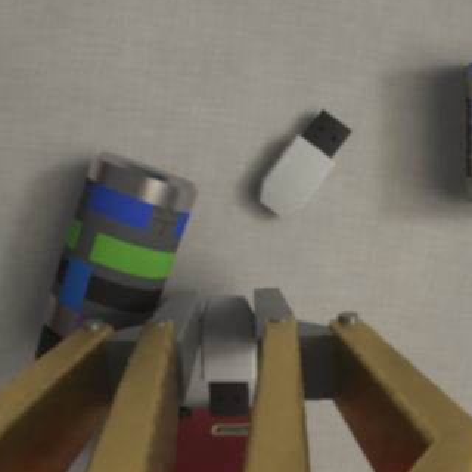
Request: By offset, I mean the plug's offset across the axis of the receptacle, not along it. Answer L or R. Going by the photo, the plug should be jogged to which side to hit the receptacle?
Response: R
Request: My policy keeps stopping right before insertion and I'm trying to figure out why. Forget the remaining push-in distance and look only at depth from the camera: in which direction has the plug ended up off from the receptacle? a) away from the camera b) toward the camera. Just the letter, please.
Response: b
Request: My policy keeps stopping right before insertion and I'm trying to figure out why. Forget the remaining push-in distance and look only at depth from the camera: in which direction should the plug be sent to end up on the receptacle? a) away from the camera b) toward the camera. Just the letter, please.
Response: a
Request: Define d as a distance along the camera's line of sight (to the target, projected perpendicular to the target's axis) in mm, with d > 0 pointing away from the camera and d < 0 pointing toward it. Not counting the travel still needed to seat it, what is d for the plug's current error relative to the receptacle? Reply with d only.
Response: -1.7
